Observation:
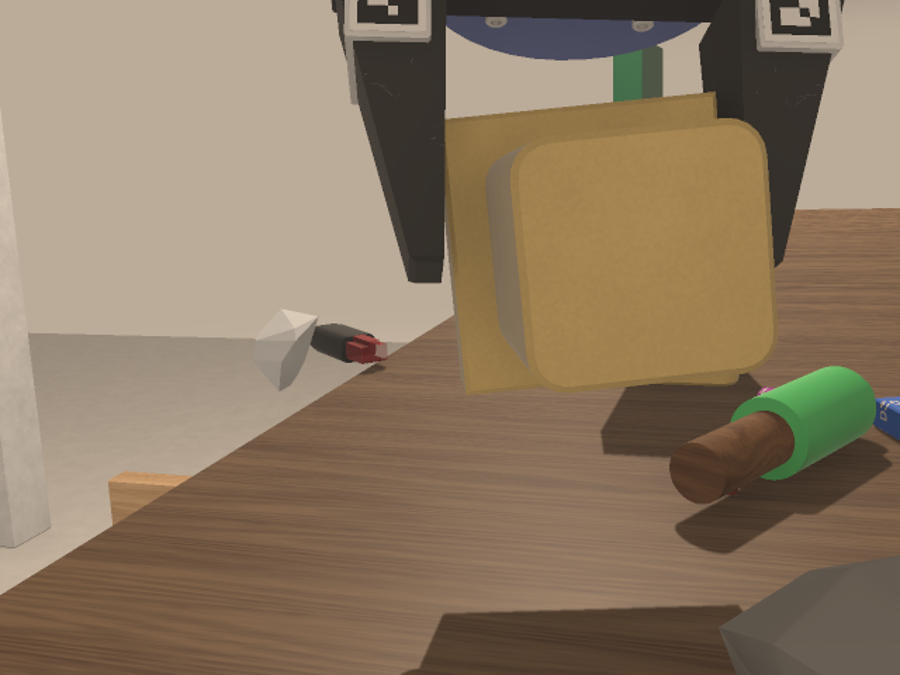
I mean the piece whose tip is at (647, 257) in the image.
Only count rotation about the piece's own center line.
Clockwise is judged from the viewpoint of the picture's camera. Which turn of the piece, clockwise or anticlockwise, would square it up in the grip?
clockwise
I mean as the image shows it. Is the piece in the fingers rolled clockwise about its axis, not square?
no
